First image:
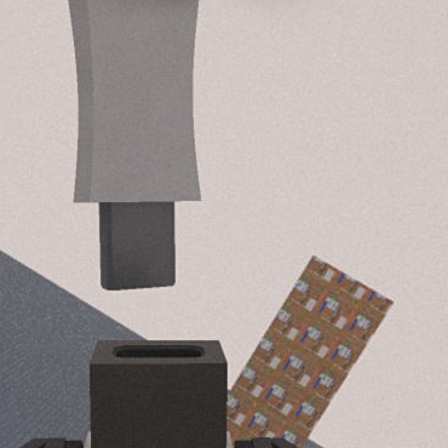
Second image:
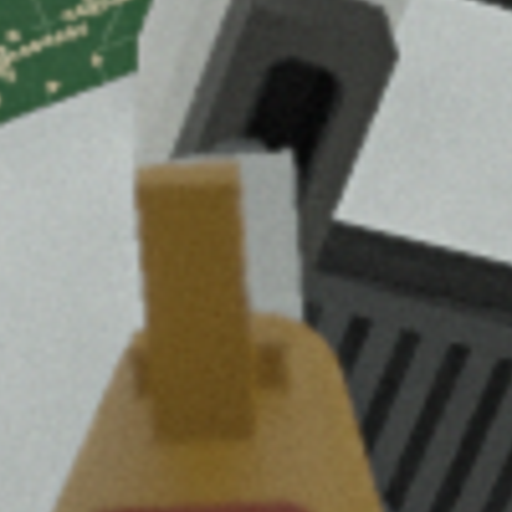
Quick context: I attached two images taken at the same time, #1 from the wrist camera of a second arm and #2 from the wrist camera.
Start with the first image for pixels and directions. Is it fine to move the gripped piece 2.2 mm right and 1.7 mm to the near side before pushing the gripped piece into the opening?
No. Swing the gripped piece's rear end 2° to the near side, pivoting on its leading end. Twist it 24° clockwise, as seen from its rear end. Then make that move, and guide it straight in.
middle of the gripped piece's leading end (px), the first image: [138, 286]
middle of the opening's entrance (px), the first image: [158, 351]
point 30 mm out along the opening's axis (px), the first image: [158, 75]
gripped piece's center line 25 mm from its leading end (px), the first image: [134, 61]
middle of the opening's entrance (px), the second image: [280, 144]
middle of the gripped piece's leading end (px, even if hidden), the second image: [242, 211]
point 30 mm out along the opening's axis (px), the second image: [307, 347]
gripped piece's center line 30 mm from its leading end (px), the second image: [232, 439]
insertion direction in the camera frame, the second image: [-0.01, -0.38, 0.93]
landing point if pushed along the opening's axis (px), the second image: [239, 169]
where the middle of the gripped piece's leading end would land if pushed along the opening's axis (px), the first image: [139, 347]
